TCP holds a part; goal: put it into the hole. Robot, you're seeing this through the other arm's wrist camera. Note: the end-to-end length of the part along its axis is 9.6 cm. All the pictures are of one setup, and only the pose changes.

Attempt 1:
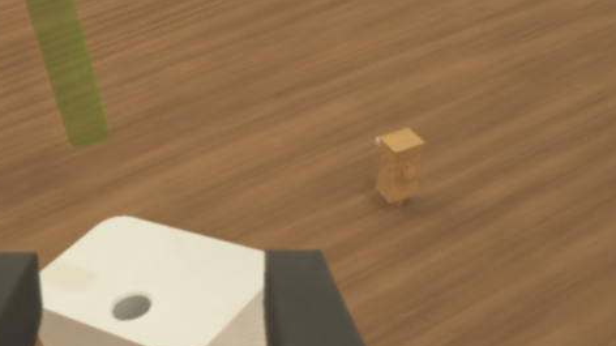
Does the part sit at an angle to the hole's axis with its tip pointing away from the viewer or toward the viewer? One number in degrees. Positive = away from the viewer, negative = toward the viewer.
1
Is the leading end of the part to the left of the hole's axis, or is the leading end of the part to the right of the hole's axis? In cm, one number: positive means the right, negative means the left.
0.4
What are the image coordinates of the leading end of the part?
(89, 137)
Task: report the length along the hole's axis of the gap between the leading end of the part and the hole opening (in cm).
6.2

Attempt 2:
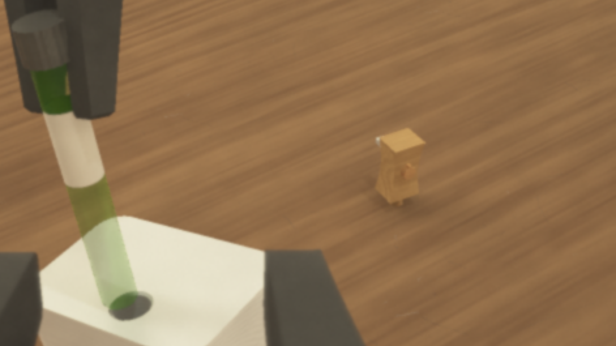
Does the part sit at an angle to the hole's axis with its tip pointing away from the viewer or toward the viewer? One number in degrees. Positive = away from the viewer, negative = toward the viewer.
2
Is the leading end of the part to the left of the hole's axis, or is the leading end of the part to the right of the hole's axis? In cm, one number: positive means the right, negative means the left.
-0.3
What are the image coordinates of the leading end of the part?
(120, 299)
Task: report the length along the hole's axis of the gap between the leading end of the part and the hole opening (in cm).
0.2

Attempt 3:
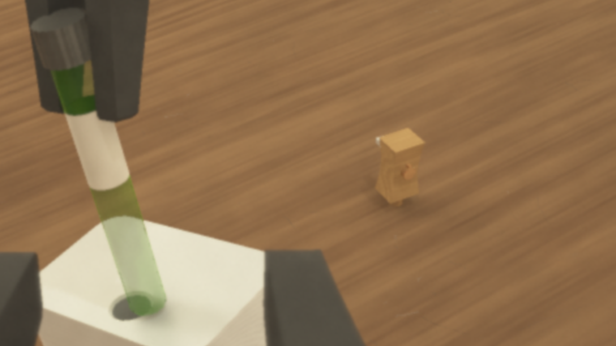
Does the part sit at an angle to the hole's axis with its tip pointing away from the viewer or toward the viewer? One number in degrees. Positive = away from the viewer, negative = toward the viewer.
0
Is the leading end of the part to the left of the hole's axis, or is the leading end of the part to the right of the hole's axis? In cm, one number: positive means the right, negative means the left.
0.6
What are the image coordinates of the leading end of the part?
(148, 304)
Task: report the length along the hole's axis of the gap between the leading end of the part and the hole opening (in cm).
0.2

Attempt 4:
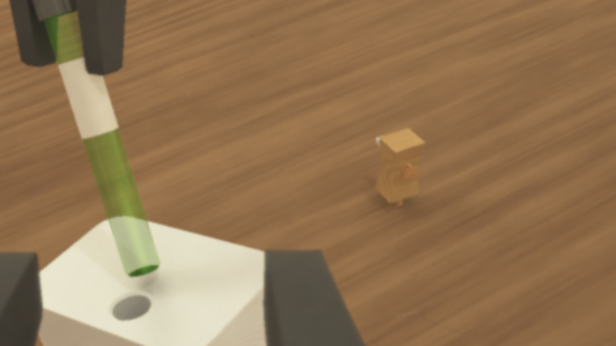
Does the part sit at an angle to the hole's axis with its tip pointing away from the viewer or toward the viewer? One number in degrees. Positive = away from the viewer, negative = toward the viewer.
-20
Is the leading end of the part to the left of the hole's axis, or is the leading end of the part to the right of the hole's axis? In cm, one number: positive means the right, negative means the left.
0.7
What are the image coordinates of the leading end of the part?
(143, 270)
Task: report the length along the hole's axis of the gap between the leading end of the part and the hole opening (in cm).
0.5

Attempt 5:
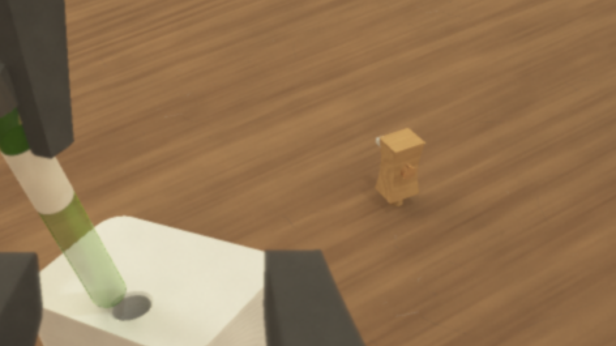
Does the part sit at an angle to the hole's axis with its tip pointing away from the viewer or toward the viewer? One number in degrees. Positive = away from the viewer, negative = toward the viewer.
13
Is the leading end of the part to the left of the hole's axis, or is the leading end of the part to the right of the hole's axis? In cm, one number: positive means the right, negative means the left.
-0.5
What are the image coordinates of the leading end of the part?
(109, 294)
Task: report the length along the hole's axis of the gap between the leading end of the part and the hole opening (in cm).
0.3

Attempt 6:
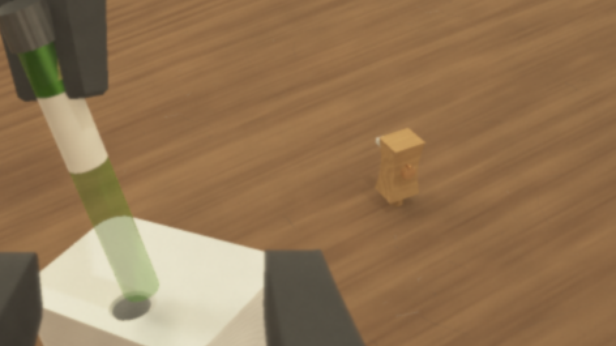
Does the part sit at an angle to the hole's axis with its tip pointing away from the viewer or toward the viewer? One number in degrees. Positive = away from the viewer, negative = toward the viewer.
-4
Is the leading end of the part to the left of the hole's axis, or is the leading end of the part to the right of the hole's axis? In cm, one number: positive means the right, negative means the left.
0.5
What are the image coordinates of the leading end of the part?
(142, 291)
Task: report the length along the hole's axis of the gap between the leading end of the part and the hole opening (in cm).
0.7

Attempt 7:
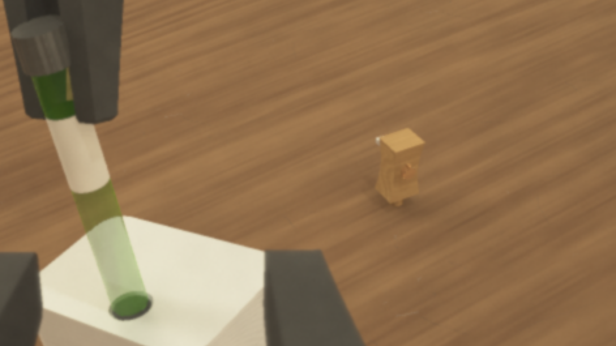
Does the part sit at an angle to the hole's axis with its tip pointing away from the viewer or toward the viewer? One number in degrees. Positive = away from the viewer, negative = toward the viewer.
0
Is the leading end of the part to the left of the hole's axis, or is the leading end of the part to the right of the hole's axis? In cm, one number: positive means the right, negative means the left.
0.0
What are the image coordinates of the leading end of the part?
(130, 305)
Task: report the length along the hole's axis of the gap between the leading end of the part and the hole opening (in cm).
0.0

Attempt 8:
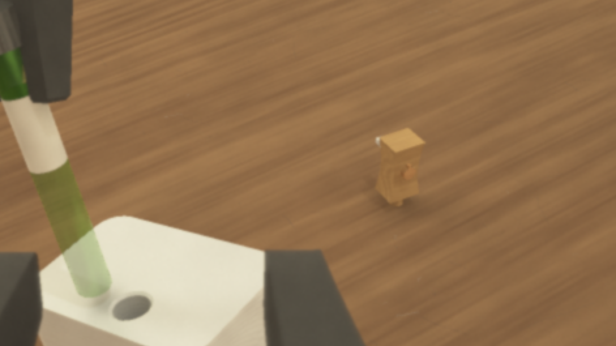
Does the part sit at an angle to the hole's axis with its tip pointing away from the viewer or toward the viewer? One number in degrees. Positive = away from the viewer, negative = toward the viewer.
-2
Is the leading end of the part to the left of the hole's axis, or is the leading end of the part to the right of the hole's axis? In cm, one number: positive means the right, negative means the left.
-0.9
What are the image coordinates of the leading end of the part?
(95, 287)
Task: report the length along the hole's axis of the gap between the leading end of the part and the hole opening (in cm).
0.5
